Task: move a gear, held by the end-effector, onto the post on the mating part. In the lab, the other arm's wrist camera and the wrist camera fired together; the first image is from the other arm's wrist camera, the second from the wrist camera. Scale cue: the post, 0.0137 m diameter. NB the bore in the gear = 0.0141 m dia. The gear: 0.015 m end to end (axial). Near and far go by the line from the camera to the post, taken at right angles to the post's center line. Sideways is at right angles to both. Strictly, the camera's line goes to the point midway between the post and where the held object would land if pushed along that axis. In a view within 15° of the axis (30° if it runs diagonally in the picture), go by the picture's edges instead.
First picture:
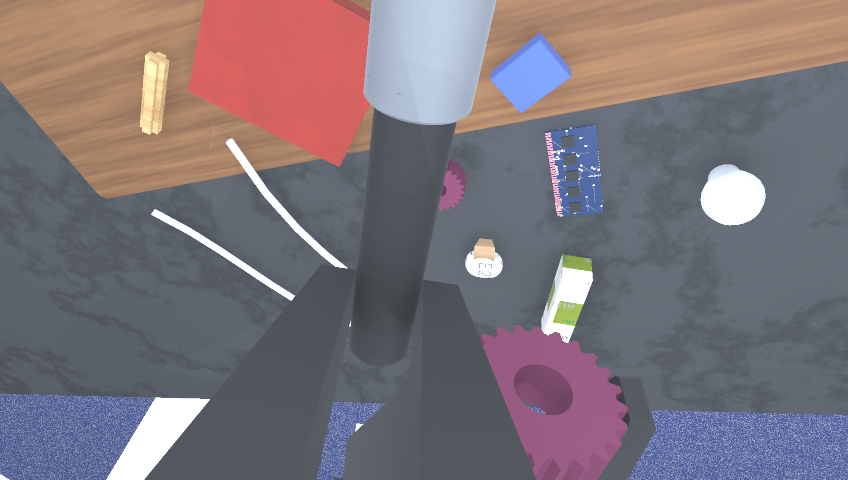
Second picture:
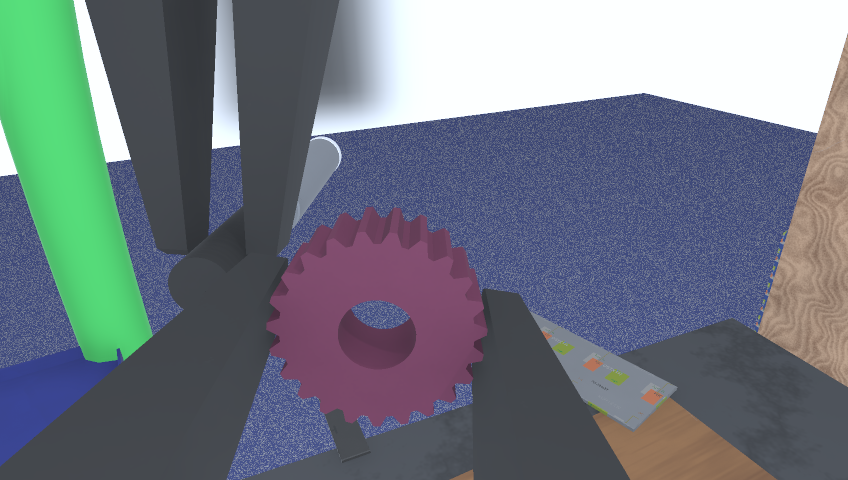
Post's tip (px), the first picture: [379, 341]
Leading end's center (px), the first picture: [543, 388]
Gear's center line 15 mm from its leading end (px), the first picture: [525, 425]
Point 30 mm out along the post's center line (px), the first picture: [367, 417]
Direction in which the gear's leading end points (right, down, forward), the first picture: [0.16, -0.78, -0.61]
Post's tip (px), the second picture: [200, 287]
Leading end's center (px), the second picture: [382, 298]
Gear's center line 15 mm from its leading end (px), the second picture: [377, 335]
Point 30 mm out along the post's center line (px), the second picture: [127, 365]
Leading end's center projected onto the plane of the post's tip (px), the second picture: [384, 288]
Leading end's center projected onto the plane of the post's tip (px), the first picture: [549, 375]
